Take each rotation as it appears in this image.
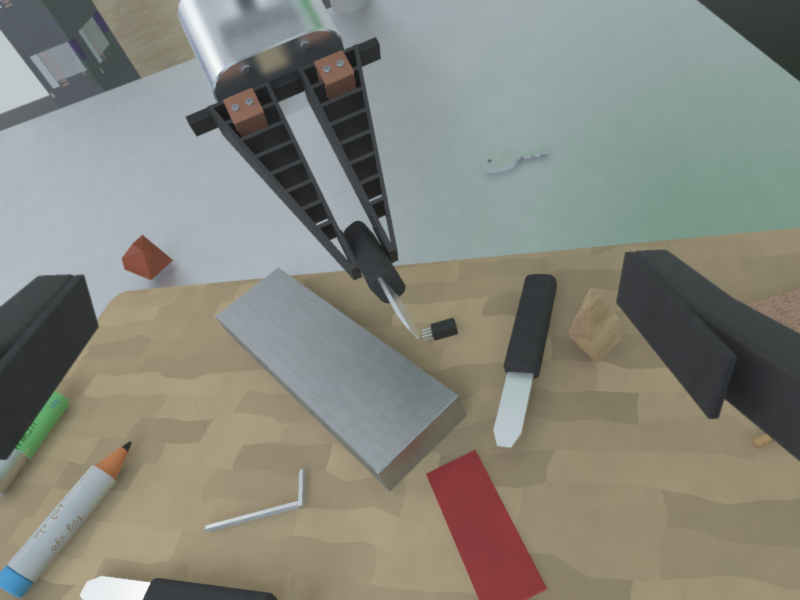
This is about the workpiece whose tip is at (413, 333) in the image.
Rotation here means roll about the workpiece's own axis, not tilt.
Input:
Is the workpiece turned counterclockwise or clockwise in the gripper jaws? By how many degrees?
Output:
Counterclockwise, 19°
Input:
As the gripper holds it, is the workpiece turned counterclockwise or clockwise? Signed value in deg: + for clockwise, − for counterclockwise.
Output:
-19
